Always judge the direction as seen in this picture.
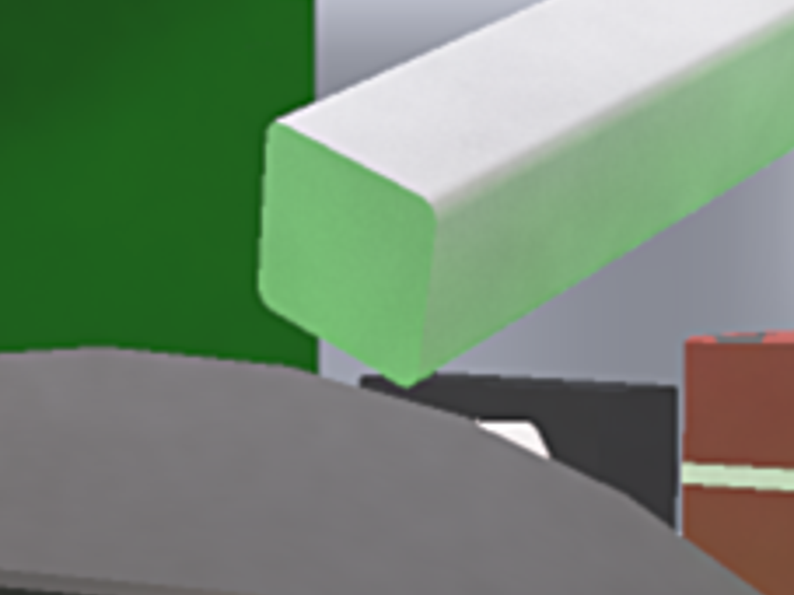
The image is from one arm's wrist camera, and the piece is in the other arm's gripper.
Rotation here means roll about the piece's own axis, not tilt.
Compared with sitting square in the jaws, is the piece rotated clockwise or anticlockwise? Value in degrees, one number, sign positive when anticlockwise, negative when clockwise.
+19.8
